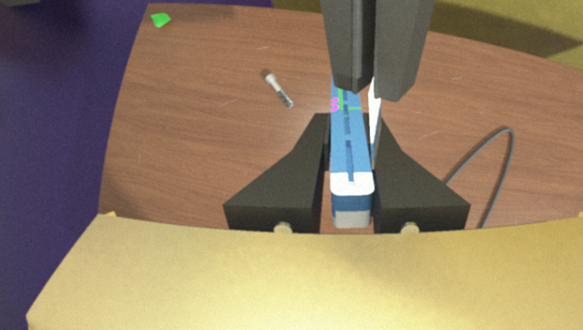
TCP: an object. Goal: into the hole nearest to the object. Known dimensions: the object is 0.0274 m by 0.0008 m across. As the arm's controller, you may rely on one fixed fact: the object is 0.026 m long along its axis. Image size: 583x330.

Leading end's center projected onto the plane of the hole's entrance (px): [375, 162]
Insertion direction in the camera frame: [0.00, 0.86, 0.51]
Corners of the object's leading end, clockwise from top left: [379, 125], [381, 126], [374, 168], [371, 168]
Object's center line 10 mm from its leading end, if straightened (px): [378, 120]
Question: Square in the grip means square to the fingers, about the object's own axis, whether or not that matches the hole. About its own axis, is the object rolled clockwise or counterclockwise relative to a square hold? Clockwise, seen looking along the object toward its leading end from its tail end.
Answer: Counterclockwise
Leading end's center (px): [377, 145]
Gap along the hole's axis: 7.7 mm
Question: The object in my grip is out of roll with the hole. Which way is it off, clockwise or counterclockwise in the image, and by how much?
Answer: Clockwise, by 12°.
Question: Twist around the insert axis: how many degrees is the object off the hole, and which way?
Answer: 12°, clockwise
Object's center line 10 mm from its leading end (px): [376, 120]
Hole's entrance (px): [349, 159]
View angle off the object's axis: 56 degrees
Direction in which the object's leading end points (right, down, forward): [0.07, 0.86, 0.51]
